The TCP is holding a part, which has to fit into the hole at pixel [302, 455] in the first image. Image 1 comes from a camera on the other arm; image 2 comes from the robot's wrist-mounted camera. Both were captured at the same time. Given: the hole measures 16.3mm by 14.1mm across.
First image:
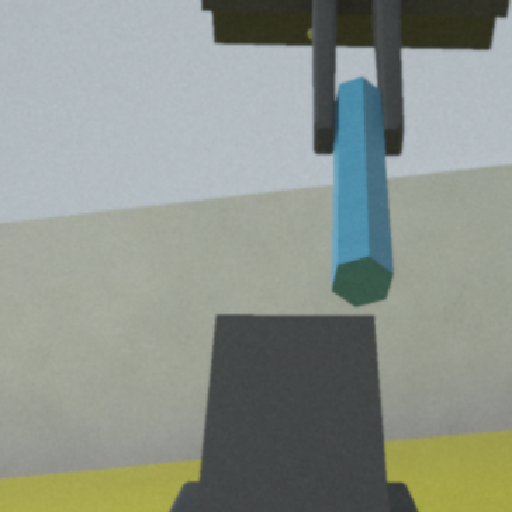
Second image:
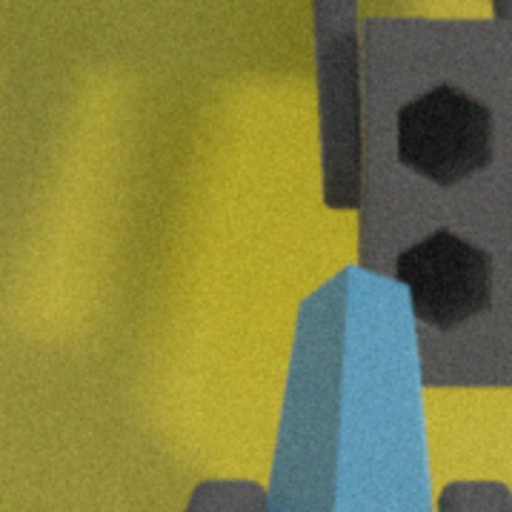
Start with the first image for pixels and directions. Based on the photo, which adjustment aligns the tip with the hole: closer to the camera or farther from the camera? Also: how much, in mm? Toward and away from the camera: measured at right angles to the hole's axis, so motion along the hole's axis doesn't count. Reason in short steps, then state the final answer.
Tip at [362, 282], hole at [302, 455]
Gap along the axis ≈ 50.7 mm
Pushed straight in, it lands at [373, 451]
Its miss has a component of 2.3 px closer to the camera
Scale that way ≈ 2.9 px/mm
Offset = 2.3 / 2.9 = 0.8 mm
Answer: 0.8 mm farther
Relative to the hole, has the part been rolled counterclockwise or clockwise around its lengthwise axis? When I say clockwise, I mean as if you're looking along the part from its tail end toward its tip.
counterclockwise
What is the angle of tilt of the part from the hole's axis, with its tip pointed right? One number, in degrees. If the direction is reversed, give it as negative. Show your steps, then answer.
Tip at [362, 282]
50 mm back along its center line: [359, 176]
If it were straight, that would be at [354, 162]
The difference has a component of 5.1 px right
At about 3.52 px/mm, that's 5.1 / 3.52 = 1.4 mm
Its tail end leans asin(1.4 / 50) = 2° that way, so its tip points left
Answer: -2
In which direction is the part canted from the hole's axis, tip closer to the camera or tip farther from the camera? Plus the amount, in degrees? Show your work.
Tip at [362, 282]
50 mm back along its center line: [359, 176]
If it were straight, that would be at [354, 162]
The difference has a component of 13.4 px farther from the camera
At about 2.93 px/mm, that's 13.4 / 2.93 = 4.6 mm
Its tail end leans asin(4.6 / 50) = 5° that way, so its tip points closer to the camera
Answer: 5° closer
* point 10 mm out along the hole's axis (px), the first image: [302, 417]
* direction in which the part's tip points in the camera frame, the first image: [-0.03, 0.67, -0.74]
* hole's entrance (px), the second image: [442, 281]
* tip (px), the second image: [358, 324]
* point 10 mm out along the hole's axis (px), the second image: [446, 290]
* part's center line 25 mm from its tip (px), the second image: [357, 380]
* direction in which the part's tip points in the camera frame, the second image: [-0.01, -0.18, 0.98]
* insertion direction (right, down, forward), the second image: [-0.05, -0.09, 0.99]
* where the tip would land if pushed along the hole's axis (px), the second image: [350, 272]
